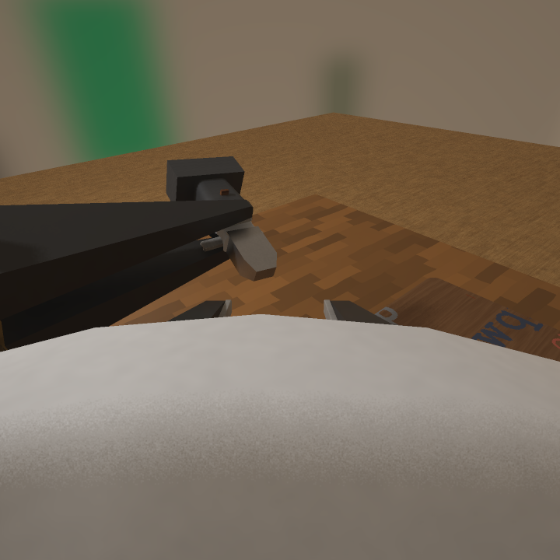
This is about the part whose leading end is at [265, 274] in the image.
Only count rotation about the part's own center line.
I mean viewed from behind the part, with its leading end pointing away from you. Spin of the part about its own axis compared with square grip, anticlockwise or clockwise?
anticlockwise

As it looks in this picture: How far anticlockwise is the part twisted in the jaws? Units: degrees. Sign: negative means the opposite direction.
-8

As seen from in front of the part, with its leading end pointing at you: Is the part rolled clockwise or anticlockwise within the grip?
clockwise
